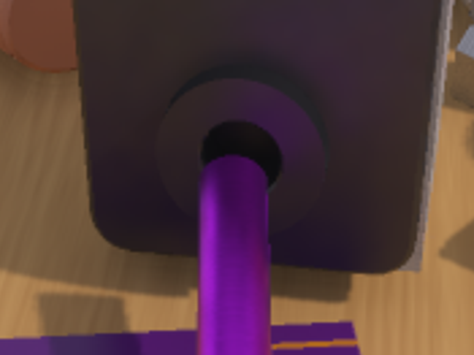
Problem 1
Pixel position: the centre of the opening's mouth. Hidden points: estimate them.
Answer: (240, 161)

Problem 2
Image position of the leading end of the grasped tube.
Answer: (232, 183)

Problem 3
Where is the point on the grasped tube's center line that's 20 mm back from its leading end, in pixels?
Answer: (233, 277)

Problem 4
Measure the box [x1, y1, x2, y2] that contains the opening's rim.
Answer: [200, 123, 280, 198]

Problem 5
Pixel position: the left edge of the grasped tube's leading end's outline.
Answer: (199, 176)

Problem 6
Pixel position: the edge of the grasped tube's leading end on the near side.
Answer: (242, 156)

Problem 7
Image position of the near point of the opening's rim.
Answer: (251, 125)

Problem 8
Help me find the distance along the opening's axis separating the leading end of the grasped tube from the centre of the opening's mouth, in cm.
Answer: 0.45

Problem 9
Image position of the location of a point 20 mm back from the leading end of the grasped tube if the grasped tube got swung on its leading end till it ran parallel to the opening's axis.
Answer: (210, 254)

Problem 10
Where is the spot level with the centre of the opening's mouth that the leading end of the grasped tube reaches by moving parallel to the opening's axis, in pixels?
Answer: (237, 168)

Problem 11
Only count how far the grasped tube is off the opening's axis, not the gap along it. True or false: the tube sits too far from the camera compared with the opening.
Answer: True

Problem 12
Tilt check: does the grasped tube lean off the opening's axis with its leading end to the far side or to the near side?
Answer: Near side

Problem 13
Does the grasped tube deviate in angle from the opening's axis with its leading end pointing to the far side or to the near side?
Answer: Near side

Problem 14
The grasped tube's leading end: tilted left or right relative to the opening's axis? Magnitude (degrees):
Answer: 12 degrees left

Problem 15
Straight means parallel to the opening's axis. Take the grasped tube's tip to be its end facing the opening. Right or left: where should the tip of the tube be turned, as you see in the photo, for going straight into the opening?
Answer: right
